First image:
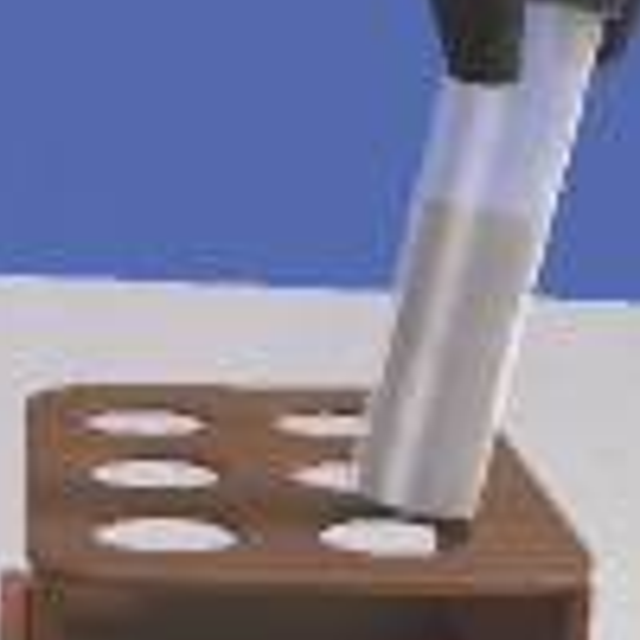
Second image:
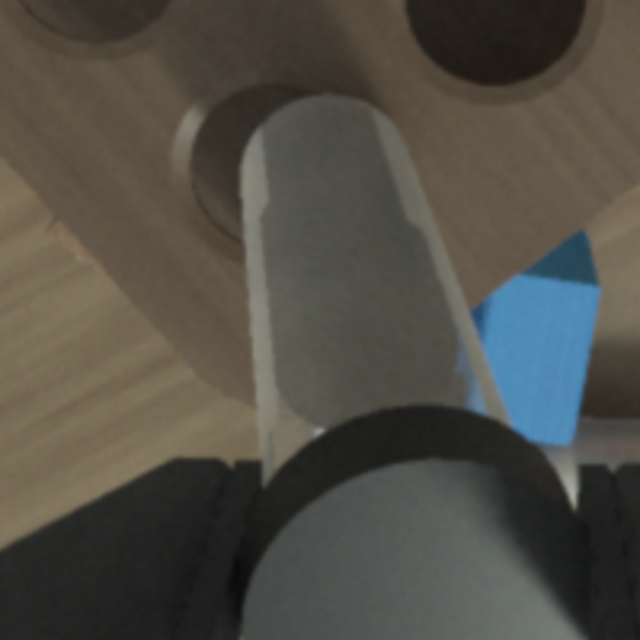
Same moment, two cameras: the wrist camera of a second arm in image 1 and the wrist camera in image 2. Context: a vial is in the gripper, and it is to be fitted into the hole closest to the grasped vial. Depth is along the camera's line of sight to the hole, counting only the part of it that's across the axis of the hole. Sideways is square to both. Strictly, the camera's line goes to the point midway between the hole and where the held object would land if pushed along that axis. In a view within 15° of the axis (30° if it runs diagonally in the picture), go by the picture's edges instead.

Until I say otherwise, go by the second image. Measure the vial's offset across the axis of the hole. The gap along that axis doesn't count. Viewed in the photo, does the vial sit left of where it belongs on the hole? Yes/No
No
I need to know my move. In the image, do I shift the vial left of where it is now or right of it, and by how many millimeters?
Left of it, 5.3 mm
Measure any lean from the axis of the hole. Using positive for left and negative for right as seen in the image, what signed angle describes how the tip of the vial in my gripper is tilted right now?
12°
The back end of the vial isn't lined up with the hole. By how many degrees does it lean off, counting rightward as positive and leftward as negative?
+12°
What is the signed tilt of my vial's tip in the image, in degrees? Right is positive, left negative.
-12°
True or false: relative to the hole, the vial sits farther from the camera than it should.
False
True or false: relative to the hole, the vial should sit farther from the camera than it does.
True
